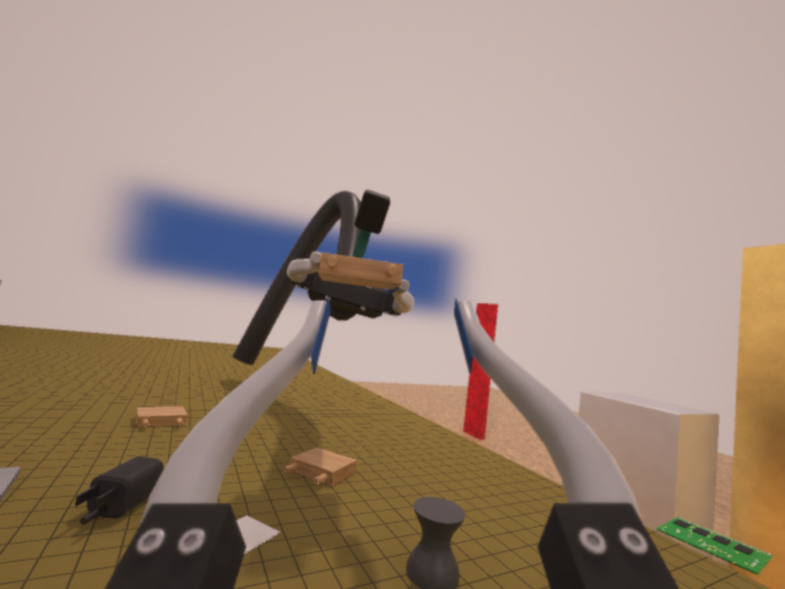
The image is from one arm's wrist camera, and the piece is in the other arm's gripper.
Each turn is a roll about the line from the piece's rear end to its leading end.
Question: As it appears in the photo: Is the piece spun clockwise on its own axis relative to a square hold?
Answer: No
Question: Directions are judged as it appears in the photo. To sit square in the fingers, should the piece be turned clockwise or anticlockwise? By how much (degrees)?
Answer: Clockwise, 9°
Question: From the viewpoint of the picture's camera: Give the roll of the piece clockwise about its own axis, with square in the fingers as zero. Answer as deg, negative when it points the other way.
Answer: -9
